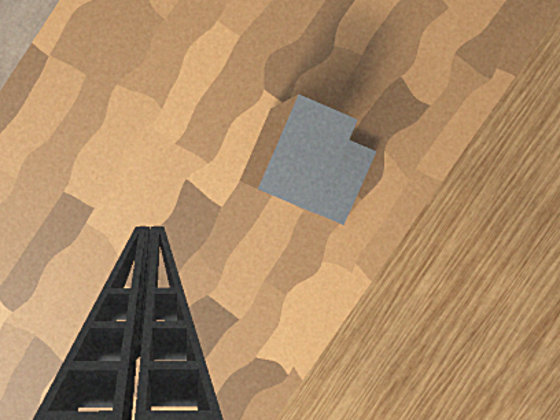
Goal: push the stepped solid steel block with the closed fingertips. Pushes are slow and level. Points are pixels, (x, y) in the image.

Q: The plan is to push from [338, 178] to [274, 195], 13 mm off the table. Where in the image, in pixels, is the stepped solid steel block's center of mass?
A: [296, 157]

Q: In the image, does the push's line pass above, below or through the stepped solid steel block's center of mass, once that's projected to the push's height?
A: Below it

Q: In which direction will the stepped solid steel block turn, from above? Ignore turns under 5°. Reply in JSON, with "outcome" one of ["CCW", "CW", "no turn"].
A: {"outcome": "CW"}
